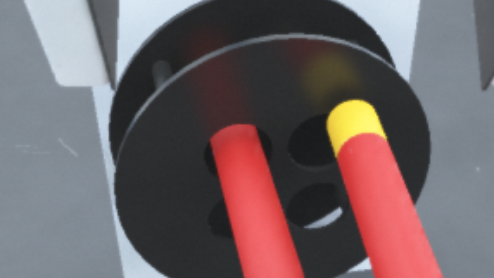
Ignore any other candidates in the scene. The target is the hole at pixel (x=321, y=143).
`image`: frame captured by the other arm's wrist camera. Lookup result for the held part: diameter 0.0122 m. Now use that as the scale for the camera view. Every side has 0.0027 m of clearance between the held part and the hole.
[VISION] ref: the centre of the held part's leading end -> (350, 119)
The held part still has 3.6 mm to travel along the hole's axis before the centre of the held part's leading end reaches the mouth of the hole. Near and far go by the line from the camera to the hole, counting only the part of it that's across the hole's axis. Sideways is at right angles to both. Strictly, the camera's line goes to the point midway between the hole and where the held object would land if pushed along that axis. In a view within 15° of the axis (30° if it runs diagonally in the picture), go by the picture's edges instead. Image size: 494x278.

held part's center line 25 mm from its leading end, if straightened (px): (380, 181)
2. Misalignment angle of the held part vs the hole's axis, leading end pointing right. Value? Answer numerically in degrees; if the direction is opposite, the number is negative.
+3.4
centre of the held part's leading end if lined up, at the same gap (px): (325, 151)
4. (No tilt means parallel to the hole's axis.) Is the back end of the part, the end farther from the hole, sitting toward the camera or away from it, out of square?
Toward the camera
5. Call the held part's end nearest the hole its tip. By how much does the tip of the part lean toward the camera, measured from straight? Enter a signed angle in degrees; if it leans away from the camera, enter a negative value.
-2.3°
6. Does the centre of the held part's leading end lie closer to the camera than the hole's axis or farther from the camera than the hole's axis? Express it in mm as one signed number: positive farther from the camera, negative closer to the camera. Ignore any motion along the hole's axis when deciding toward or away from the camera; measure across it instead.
-5.6
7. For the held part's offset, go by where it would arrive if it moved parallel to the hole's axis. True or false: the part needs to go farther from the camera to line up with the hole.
True
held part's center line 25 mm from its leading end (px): (373, 181)
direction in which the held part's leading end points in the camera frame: [-0.08, -0.68, 0.73]
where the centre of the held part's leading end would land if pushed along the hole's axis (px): (346, 111)
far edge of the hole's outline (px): (332, 167)
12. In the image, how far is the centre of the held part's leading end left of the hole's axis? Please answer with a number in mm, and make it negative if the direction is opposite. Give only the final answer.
-8.9
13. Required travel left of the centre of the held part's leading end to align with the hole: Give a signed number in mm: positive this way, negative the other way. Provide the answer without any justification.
+8.9
